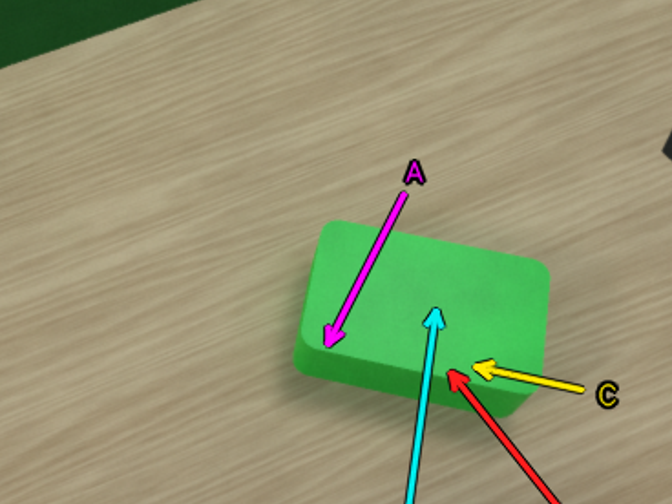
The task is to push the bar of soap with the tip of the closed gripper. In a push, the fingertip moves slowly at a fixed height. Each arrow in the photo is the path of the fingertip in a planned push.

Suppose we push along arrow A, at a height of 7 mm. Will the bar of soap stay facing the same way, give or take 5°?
No.
